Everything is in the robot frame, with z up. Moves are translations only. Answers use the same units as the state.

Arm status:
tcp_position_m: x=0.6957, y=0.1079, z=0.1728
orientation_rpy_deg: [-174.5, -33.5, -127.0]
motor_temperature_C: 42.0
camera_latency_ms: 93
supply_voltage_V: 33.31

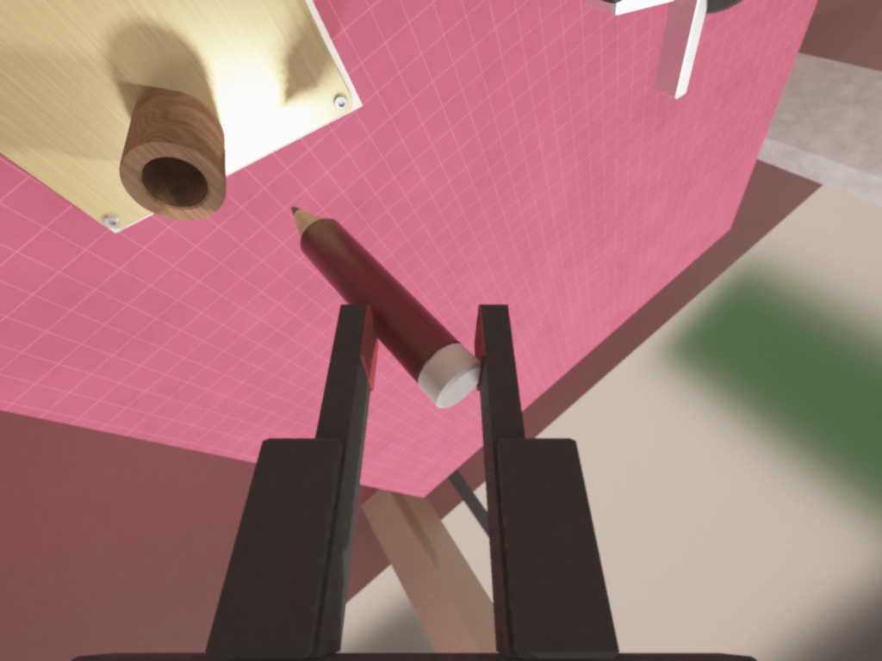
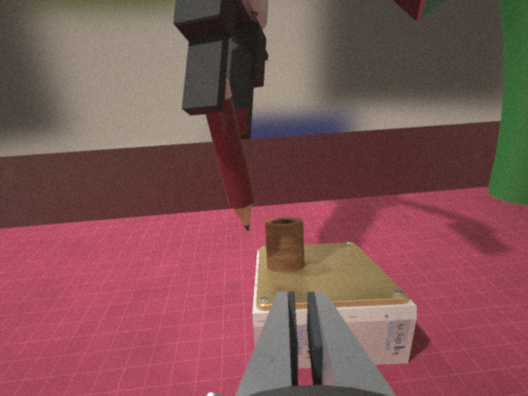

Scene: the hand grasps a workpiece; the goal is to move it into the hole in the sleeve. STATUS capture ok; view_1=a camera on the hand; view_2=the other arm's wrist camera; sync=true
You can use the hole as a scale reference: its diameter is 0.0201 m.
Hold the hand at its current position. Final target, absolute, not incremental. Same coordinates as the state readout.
x=0.6957, y=0.1079, z=0.1728
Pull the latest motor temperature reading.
42.0 C
